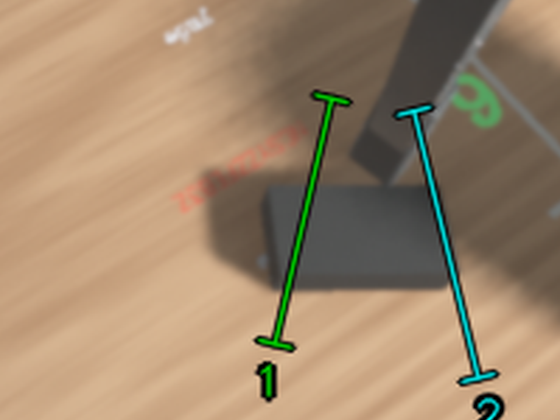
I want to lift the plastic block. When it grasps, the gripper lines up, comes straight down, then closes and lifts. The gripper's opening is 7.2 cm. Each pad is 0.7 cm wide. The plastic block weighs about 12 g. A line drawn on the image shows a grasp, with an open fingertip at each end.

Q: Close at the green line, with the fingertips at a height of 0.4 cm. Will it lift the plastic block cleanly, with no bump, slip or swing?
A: Yes
